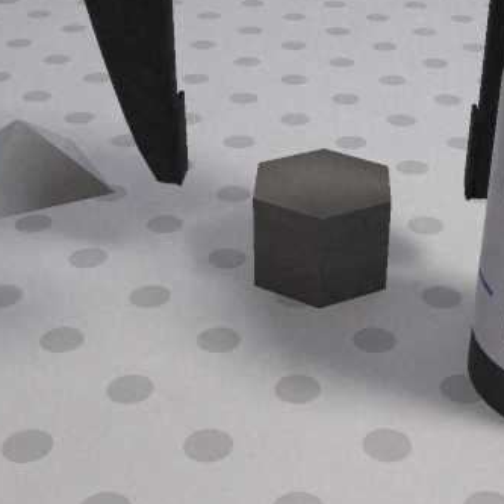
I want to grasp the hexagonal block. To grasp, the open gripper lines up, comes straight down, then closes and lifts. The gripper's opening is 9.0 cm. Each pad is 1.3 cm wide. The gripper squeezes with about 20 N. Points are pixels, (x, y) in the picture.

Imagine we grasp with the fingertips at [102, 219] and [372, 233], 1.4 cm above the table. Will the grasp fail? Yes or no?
Yes
